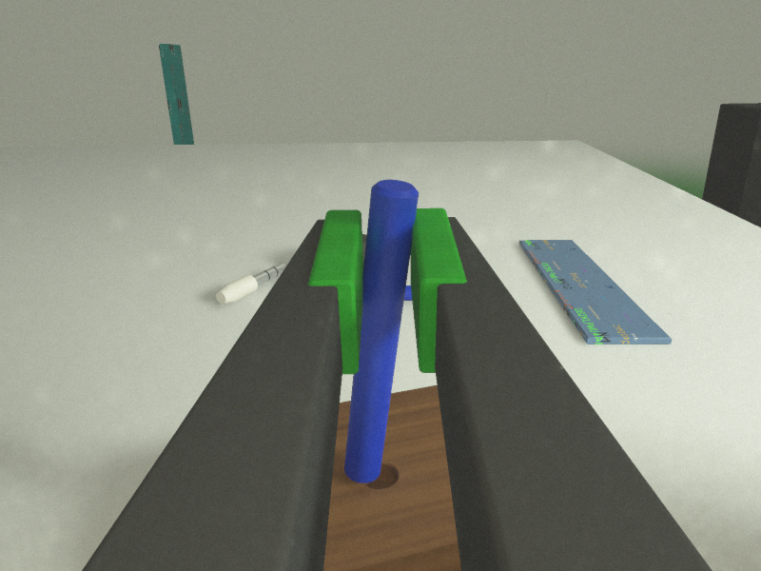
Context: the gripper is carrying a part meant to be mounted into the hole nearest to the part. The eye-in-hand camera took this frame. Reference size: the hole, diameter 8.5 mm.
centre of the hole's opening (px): (379, 474)
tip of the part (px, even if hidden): (362, 471)
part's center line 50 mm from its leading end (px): (384, 277)
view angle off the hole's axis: 49.7 degrees
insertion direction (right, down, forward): [0.02, 0.93, 0.36]
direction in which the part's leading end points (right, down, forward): [-0.10, 0.88, 0.46]

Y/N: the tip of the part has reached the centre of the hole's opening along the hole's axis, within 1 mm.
yes
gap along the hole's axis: 1 mm
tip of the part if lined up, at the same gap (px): (378, 472)
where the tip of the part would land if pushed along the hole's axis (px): (362, 474)
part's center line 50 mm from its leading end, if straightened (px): (353, 265)

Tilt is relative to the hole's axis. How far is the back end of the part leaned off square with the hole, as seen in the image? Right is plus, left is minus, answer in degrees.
6.7°

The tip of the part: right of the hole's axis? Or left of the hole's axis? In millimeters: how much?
left, 4 mm

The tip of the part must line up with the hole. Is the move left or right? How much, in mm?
right, 4 mm

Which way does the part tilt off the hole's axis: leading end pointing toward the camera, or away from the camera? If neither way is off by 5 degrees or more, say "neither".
away

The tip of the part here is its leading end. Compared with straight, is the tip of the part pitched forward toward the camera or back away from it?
The tip is pitched back away from the camera.

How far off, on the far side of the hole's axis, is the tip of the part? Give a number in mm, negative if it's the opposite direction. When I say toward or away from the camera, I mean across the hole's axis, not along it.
0
